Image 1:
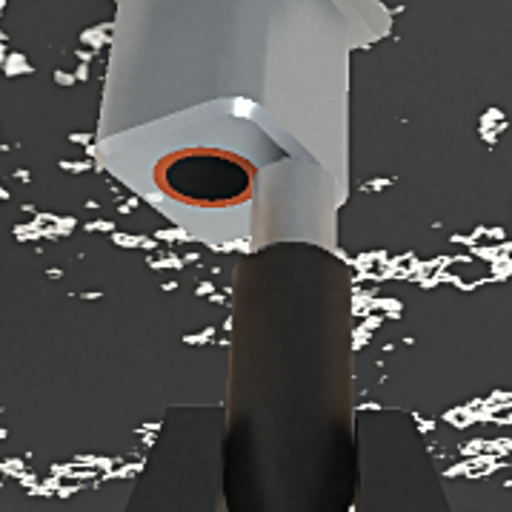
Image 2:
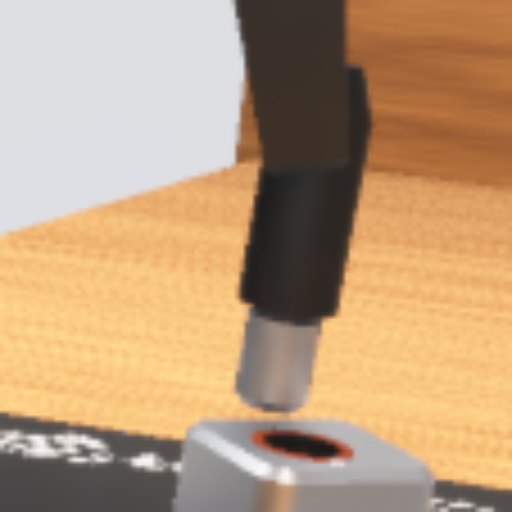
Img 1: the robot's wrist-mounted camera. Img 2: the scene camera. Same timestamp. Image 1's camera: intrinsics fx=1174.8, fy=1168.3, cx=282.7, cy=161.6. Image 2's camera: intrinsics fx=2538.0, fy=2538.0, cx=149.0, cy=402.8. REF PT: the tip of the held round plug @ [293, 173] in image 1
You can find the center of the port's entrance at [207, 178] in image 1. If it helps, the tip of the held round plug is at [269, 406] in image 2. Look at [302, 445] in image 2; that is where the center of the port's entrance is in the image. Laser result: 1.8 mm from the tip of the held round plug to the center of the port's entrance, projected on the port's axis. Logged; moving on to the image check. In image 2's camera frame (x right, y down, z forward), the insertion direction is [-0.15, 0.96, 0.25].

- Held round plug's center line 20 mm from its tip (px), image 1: [291, 321]
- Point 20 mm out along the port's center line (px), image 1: [194, 320]
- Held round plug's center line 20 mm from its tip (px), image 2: [295, 261]
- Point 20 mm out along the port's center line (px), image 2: [327, 297]
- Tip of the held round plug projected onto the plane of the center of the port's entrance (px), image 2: [266, 418]
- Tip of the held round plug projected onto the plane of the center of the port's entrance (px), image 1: [294, 161]

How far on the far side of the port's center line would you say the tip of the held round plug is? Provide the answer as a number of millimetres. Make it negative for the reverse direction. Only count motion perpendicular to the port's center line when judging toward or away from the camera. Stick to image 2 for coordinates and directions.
10.6
